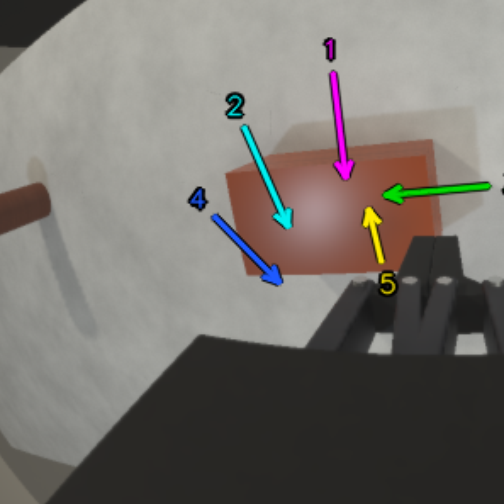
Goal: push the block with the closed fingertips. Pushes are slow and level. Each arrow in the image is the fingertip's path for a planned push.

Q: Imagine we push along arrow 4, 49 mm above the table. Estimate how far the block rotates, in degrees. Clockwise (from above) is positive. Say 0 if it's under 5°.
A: -24
